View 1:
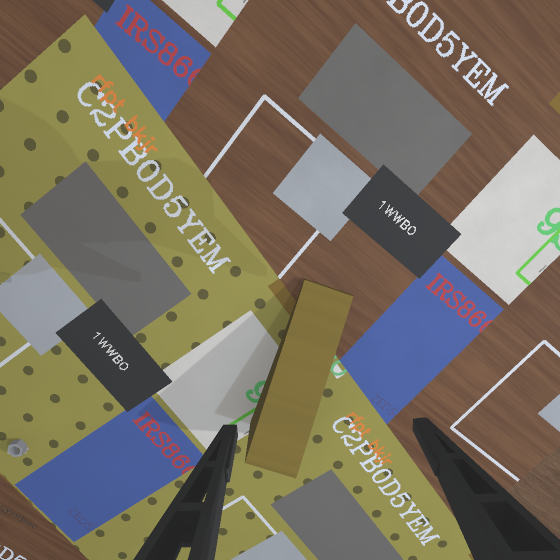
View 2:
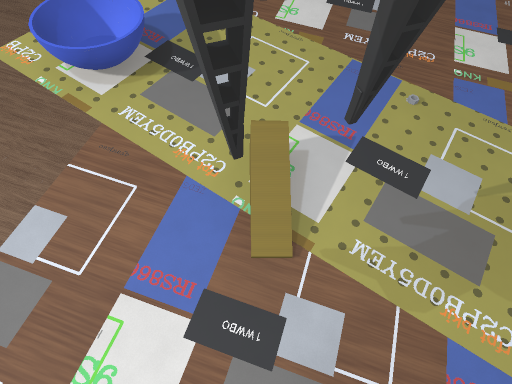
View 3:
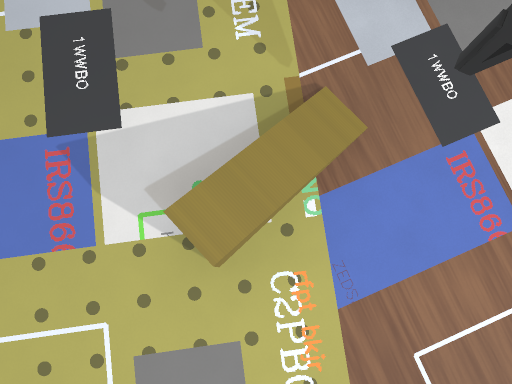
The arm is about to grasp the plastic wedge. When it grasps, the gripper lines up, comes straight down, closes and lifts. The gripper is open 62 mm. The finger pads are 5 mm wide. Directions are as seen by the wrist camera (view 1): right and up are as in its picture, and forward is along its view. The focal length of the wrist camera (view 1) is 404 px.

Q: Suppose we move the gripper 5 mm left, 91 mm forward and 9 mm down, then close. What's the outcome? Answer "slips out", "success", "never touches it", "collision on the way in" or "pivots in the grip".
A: slips out

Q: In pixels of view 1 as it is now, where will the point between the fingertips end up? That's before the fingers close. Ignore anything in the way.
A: [299, 385]
